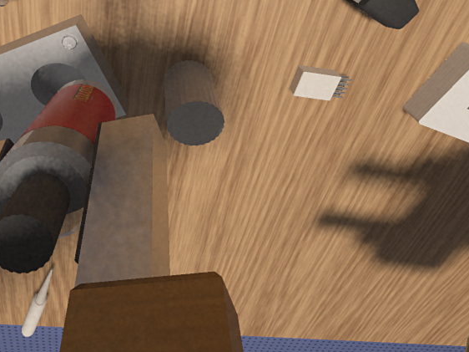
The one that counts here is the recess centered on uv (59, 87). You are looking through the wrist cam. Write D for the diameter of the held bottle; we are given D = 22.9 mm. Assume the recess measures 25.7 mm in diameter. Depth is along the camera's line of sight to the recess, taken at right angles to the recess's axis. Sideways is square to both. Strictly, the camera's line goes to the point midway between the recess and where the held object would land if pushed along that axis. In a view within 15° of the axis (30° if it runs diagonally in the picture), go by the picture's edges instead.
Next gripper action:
Swing the held bottle's rear end 5.3° to the right and 16.0° further from the camera, pivoting on its leading end. Move the held bottle 12.1 mm to the left and 16.7 mm further from the camera. Then guide it straight in.
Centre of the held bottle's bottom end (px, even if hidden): [85, 109]
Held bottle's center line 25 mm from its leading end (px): [68, 144]
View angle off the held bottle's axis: 24.3°
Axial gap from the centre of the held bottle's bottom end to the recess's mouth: 28.3 mm
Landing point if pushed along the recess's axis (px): [97, 66]
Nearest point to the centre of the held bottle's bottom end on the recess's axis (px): [40, 132]
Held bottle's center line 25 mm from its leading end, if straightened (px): [68, 165]
